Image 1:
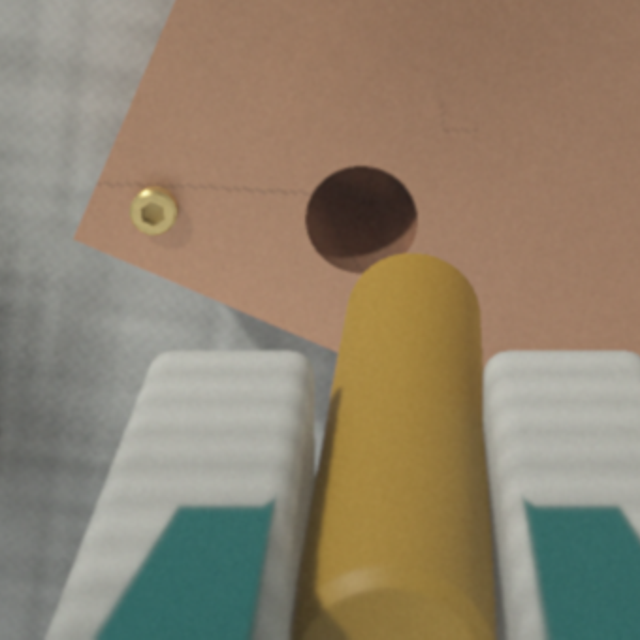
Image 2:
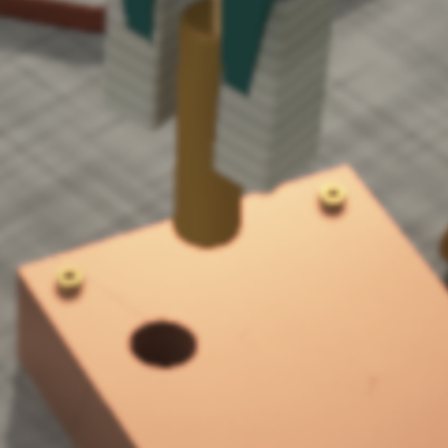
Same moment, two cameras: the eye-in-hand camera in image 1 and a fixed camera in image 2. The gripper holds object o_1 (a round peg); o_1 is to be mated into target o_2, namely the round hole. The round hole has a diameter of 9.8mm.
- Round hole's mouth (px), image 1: (361, 220)
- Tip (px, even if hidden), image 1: (413, 313)
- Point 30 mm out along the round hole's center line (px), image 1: (340, 392)
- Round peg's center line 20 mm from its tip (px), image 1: (403, 472)
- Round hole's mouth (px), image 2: (163, 344)
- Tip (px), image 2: (206, 229)
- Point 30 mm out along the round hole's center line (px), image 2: (172, 181)
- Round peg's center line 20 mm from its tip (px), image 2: (212, 112)
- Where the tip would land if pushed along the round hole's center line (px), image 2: (198, 351)
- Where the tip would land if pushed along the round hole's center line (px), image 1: (415, 197)

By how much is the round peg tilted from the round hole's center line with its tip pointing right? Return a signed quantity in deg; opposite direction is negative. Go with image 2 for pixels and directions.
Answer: 0.8

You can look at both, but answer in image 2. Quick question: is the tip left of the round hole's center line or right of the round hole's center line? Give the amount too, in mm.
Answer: 5 mm right

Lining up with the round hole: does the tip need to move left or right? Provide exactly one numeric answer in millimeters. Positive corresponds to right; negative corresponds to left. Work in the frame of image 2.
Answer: -5

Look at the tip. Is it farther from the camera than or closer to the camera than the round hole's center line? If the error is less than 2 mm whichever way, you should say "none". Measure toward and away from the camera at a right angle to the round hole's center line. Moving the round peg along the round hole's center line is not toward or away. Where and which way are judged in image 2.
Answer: none

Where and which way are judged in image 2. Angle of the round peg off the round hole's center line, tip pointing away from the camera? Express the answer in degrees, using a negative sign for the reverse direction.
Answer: -1.1
